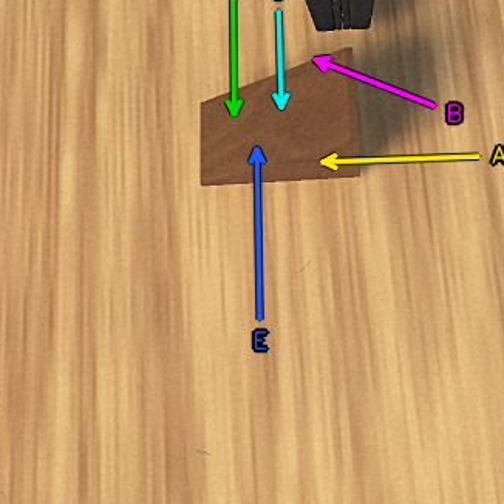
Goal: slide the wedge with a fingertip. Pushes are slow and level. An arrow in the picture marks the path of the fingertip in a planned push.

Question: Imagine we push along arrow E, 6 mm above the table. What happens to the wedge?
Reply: It slides, and turns clockwise by about 35° (seen from above).

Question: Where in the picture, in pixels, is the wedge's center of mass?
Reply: (298, 126)

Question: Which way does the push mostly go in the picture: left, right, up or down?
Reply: up

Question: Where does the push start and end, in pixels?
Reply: From (259, 318) to (256, 149)
